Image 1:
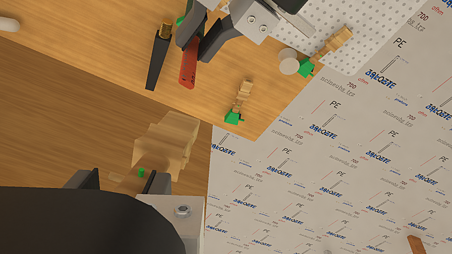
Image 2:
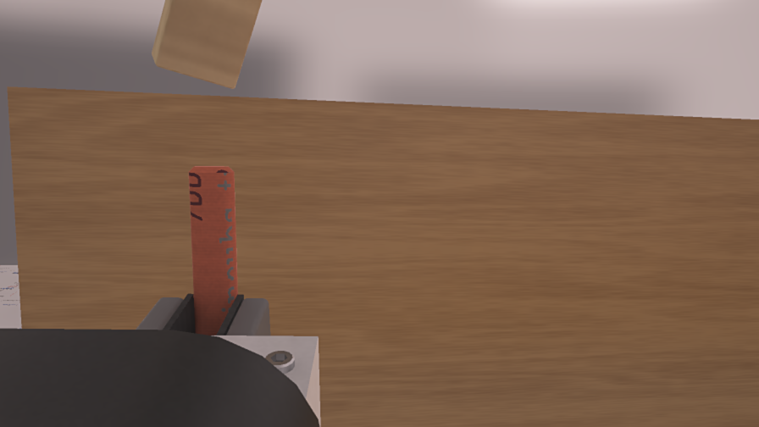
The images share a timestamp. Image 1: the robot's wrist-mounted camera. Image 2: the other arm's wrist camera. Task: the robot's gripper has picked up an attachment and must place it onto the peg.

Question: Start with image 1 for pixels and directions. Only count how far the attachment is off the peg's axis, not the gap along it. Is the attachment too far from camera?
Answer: Yes
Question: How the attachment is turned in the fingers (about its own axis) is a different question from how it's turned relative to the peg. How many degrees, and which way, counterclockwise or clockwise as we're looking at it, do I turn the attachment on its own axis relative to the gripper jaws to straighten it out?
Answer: 12 degrees counterclockwise
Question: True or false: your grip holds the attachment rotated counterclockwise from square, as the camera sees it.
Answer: False
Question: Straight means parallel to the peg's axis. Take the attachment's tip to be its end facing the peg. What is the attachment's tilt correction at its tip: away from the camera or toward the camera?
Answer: The tip needs 18° toward the camera.
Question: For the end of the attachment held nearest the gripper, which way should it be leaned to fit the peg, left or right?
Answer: right
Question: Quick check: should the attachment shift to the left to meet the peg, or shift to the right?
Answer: It should shift to the left.
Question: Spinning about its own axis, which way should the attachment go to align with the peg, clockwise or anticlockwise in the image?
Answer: It should go clockwise.
